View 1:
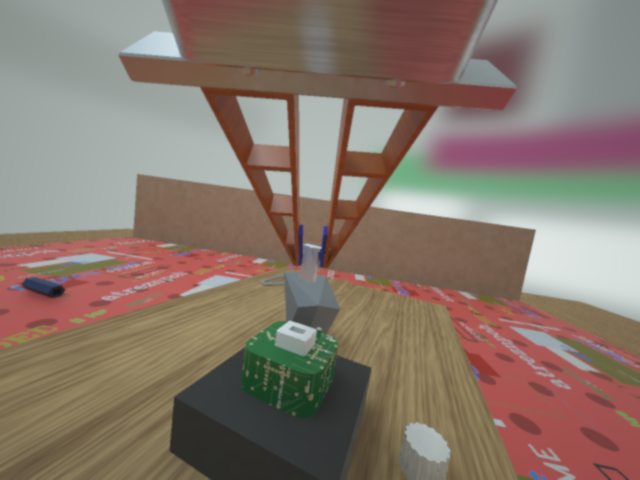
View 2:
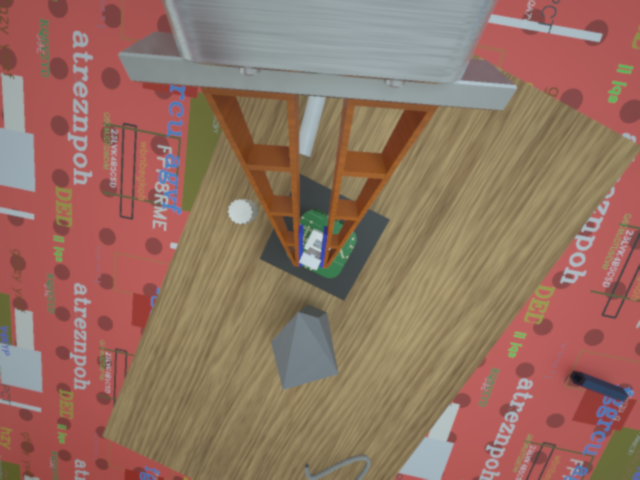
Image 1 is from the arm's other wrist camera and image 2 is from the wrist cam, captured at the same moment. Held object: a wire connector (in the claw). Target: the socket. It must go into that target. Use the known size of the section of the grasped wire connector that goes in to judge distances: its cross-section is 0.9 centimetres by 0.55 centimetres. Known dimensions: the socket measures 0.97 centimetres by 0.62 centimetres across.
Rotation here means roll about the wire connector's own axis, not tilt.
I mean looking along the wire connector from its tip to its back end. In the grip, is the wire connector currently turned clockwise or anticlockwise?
Anticlockwise
